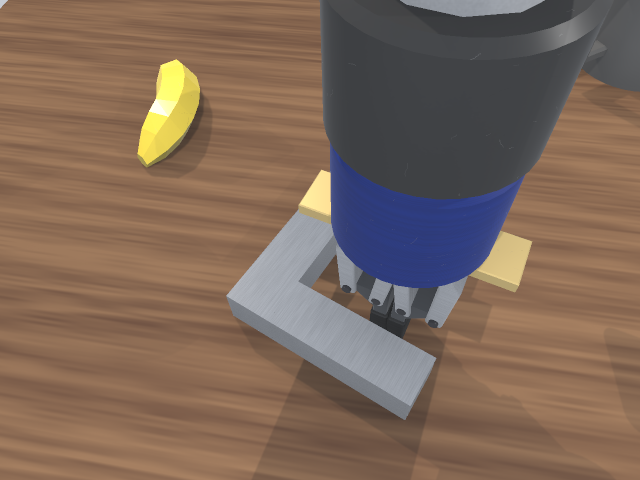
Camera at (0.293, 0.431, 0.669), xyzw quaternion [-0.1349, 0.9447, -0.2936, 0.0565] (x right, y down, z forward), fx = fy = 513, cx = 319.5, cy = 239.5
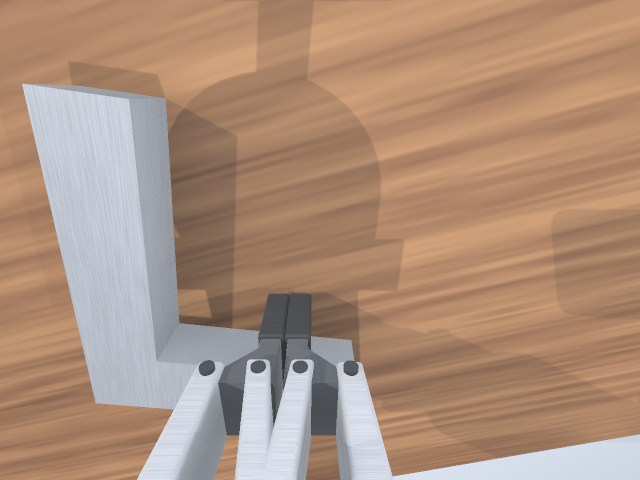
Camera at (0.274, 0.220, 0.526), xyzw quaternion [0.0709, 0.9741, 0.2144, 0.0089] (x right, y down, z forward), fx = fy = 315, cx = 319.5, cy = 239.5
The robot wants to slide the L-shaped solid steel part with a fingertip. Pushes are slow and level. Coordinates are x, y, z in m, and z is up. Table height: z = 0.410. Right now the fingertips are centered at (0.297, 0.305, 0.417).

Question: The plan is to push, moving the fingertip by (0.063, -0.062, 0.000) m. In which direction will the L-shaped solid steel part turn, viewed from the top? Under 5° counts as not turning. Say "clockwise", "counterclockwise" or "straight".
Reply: counterclockwise

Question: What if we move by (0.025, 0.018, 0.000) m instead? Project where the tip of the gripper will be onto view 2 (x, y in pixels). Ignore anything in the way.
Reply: (242, 355)
